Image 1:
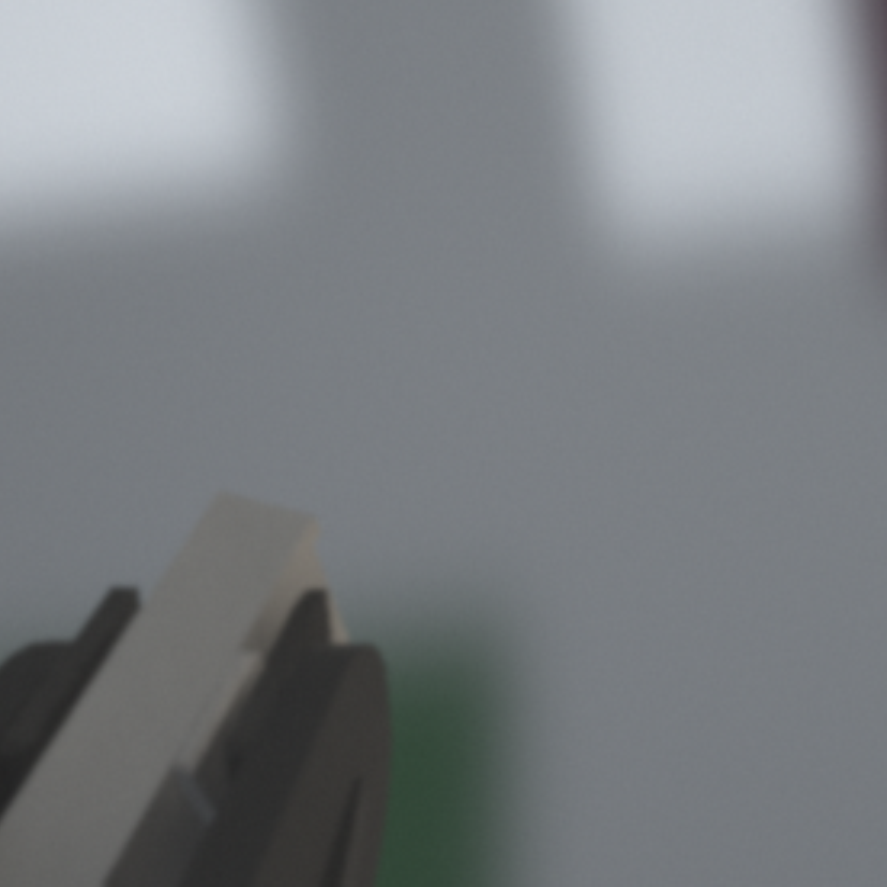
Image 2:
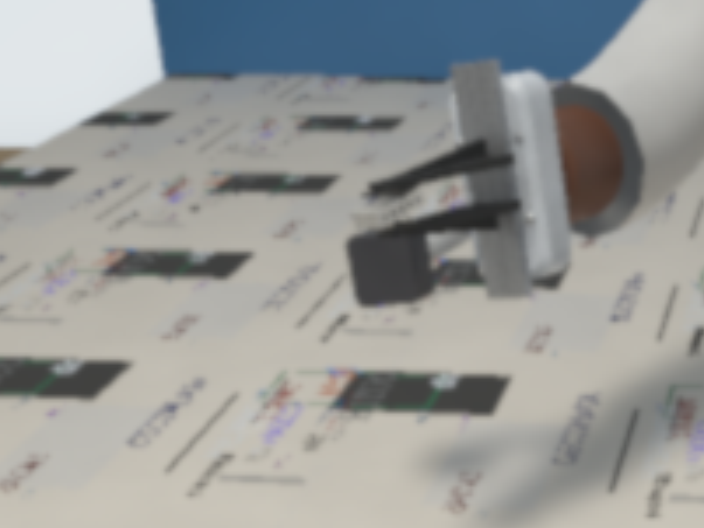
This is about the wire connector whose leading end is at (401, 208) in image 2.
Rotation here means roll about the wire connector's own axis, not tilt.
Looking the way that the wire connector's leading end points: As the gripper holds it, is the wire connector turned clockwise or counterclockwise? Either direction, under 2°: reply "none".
Clockwise
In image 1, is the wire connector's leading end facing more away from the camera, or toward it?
Away
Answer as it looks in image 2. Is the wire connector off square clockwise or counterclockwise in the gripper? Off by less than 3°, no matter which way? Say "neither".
Counterclockwise
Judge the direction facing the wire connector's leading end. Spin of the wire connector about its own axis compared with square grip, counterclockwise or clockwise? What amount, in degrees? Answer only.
Counterclockwise, 15°
